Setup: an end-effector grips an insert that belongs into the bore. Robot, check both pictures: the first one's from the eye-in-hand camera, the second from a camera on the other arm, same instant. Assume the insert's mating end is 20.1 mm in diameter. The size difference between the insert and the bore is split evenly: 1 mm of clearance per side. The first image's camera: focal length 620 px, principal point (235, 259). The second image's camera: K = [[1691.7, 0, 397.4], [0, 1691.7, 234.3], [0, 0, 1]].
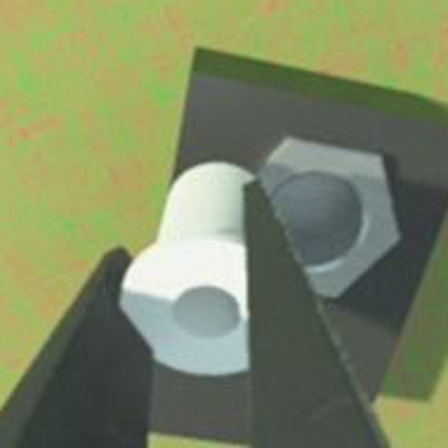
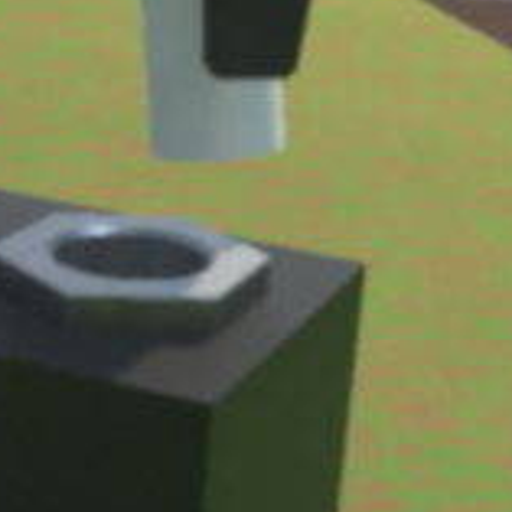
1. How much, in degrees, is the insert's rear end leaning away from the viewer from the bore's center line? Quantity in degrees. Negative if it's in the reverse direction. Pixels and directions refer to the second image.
6
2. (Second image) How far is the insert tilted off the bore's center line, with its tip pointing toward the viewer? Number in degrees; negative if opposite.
6
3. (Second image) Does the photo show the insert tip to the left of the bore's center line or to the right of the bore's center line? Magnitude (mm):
right, 11.3 mm
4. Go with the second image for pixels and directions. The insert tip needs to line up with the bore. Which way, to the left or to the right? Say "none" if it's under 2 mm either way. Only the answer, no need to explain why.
left
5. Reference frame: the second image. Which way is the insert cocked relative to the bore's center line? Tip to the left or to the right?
right
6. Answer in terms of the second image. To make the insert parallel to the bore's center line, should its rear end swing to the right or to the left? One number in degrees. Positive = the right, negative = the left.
8
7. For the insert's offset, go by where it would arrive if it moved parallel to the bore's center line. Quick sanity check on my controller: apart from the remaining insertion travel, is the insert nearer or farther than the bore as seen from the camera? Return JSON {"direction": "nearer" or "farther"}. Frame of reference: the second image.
{"direction": "farther"}
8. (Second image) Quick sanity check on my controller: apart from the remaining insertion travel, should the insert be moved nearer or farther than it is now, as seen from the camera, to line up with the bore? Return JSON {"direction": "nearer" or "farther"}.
{"direction": "nearer"}
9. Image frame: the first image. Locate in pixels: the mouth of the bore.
(314, 223)
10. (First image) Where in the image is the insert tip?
(218, 209)
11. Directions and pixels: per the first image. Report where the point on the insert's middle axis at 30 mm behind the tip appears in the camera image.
(208, 305)
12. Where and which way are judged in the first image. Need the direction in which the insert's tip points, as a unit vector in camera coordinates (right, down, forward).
[0.03, -0.57, 0.82]
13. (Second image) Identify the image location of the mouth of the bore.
(132, 252)
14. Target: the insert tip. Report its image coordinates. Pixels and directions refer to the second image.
(218, 149)
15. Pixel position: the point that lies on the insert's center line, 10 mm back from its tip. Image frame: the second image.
(213, 84)
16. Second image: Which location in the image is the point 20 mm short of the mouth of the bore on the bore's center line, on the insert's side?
(141, 115)
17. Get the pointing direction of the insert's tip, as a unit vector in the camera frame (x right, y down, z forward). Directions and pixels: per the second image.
[0.04, 0.97, 0.22]
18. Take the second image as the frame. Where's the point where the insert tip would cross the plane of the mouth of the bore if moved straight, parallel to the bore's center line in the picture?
(212, 217)
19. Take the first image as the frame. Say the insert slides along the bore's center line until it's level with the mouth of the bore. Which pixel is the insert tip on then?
(218, 191)
